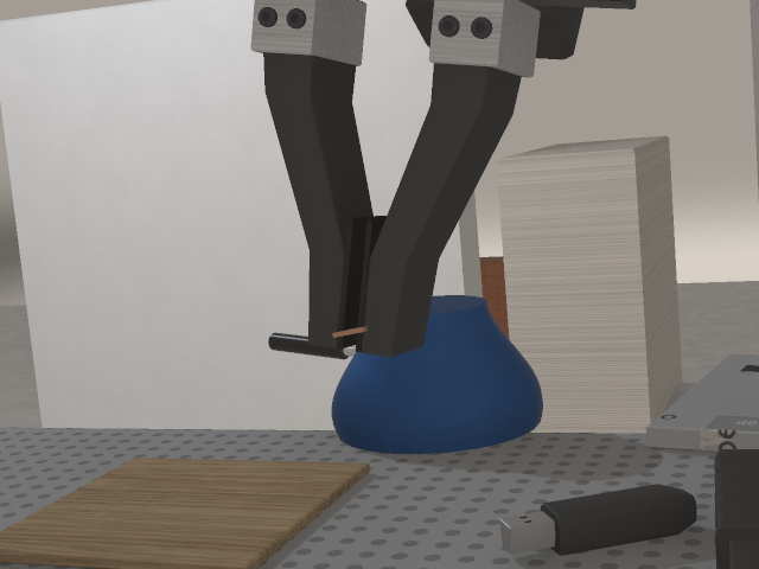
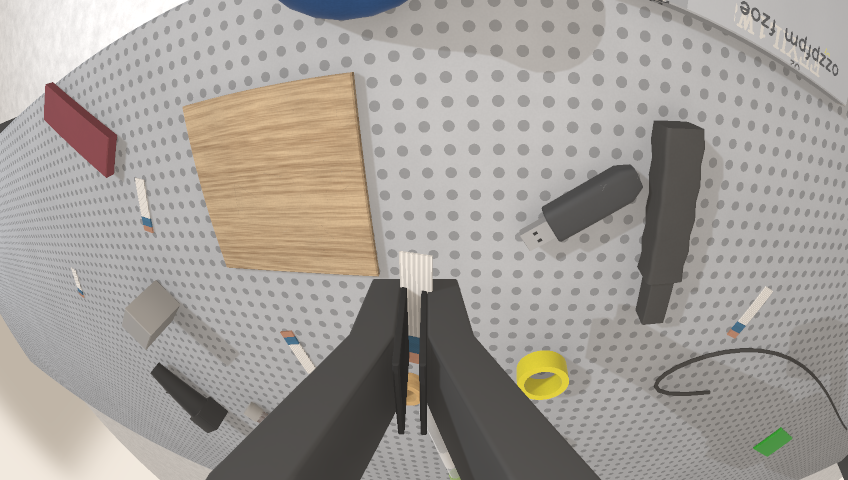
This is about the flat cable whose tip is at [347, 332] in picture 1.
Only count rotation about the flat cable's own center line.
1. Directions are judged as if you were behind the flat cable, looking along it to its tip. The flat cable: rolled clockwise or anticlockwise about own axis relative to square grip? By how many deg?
Clockwise, 19 degrees

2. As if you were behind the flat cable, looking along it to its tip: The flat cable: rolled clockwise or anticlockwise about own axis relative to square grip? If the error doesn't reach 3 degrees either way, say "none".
Clockwise

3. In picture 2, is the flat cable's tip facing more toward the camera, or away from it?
Away

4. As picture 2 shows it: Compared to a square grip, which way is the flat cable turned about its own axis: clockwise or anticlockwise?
Clockwise

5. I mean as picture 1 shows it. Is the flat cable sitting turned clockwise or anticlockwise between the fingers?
Anticlockwise
